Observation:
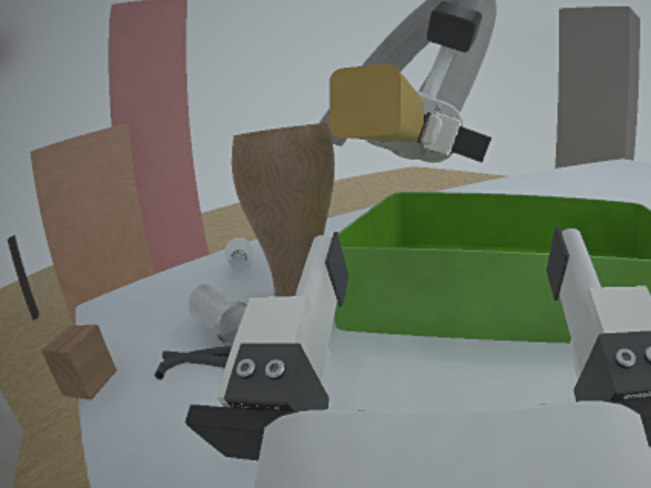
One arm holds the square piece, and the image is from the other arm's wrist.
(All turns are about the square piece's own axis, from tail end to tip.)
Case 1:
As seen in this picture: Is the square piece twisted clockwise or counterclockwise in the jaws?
counterclockwise
